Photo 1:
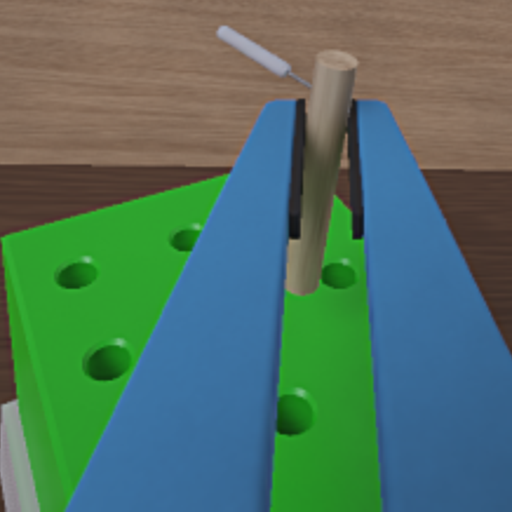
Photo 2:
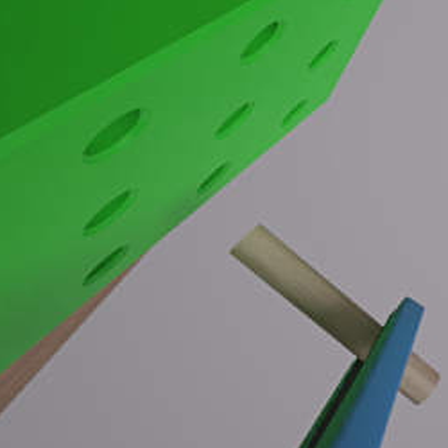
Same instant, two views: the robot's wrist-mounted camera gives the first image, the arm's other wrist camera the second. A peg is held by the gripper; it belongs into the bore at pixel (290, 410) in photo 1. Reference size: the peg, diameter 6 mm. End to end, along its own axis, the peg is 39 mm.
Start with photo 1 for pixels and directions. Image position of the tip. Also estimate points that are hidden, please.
(300, 281)
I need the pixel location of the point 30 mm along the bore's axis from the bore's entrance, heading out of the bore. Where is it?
(300, 246)
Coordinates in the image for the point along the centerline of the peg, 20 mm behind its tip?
(318, 174)
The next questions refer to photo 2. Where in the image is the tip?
(245, 238)
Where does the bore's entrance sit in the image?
(111, 212)
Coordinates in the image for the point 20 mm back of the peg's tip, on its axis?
(342, 318)
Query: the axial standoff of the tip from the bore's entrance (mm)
13.6
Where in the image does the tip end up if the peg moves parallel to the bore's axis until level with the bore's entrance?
(169, 183)
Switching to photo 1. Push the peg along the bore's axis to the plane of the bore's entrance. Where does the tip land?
(296, 347)
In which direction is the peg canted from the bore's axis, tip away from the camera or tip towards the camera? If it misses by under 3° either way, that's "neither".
neither
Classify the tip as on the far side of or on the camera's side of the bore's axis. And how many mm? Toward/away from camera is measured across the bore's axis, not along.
11.6 mm to the far side
